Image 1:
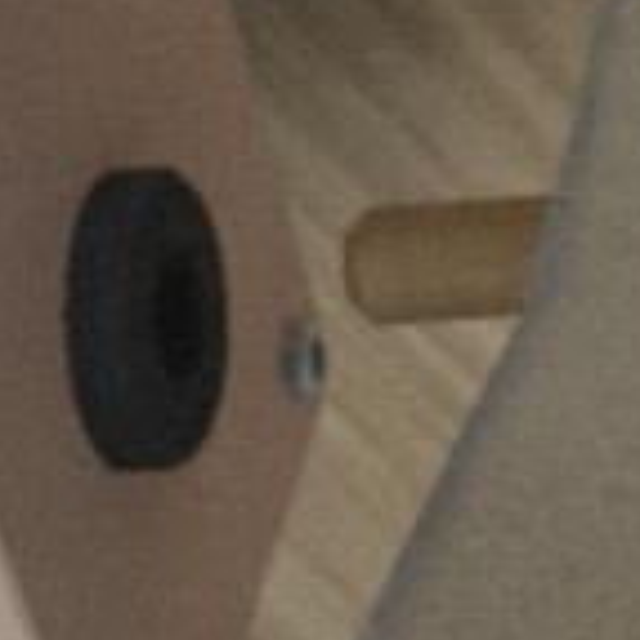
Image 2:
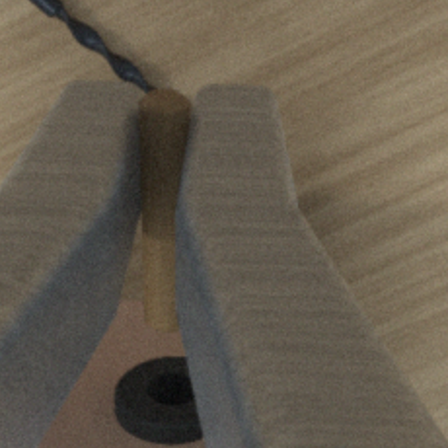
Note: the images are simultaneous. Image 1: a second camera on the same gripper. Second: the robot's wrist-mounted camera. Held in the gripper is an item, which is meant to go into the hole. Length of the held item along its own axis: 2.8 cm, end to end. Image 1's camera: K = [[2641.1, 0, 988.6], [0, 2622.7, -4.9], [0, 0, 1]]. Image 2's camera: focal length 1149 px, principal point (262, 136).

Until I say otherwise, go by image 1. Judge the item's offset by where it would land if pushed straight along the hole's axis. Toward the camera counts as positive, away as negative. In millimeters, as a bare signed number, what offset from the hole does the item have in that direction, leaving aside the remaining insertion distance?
-1.0
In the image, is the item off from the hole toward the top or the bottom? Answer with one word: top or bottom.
top
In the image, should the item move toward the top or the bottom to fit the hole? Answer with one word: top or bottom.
bottom
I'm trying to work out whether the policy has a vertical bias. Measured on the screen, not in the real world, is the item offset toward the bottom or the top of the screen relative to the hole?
Top
